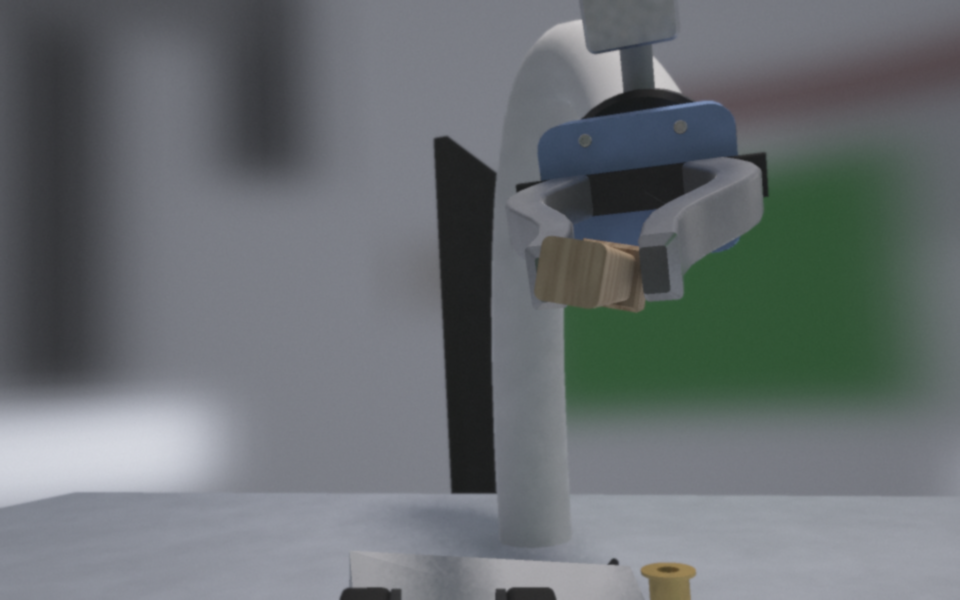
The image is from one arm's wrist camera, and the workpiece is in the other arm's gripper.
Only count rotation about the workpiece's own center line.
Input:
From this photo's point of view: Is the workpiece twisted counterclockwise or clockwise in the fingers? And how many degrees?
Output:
clockwise, 14°
